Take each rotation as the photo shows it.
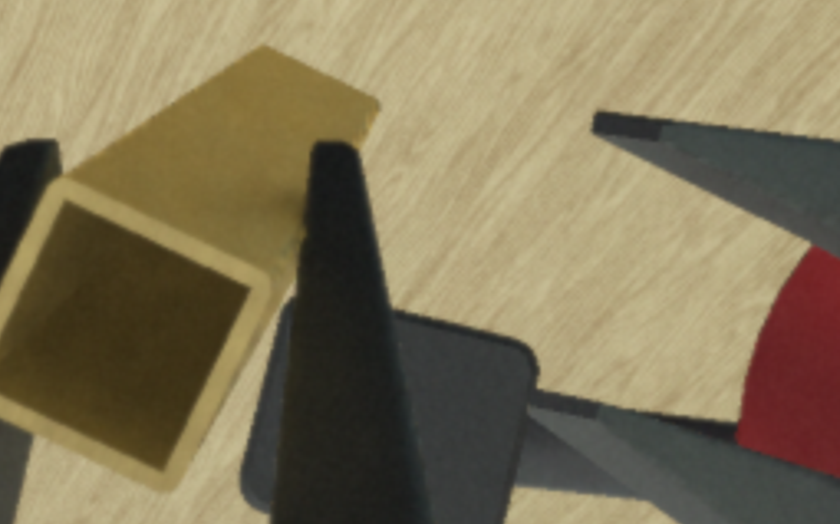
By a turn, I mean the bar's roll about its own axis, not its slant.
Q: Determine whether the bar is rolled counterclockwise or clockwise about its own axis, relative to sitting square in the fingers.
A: clockwise
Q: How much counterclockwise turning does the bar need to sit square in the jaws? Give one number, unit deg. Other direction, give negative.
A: 25.4
